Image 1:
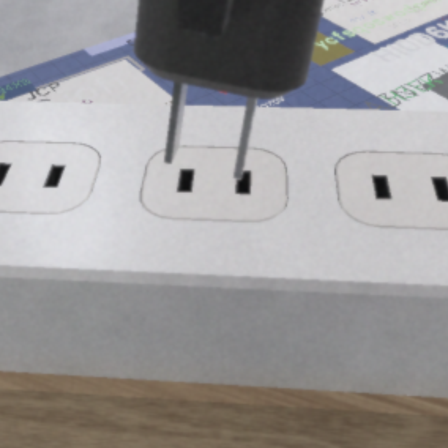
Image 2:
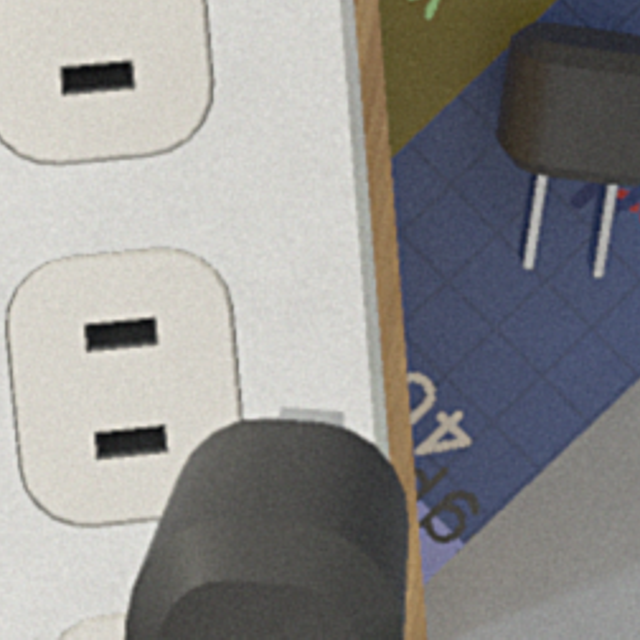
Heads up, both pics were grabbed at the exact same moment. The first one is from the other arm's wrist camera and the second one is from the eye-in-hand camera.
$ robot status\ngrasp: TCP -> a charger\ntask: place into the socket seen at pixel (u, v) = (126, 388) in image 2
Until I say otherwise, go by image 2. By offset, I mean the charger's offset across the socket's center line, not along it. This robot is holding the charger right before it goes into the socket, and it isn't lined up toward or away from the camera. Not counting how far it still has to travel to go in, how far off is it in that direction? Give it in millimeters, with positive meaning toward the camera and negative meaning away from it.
+3 mm
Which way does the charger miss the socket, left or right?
right
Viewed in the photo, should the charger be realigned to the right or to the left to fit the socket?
Left
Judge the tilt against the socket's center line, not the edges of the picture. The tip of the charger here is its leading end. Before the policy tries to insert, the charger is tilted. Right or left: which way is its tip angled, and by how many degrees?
Right, 7 degrees
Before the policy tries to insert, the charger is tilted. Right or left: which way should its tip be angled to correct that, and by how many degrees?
Left, 7 degrees
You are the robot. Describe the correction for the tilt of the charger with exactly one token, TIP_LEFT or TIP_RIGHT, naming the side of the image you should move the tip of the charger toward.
TIP_LEFT
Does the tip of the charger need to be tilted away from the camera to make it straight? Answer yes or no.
no
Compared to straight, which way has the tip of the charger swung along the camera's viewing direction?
Away from the camera
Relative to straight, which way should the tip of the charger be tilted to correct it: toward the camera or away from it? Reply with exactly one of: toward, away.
toward
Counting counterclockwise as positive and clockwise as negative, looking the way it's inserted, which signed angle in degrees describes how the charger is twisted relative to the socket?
-7°
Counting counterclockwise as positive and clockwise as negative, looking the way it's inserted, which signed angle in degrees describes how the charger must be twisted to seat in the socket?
7°
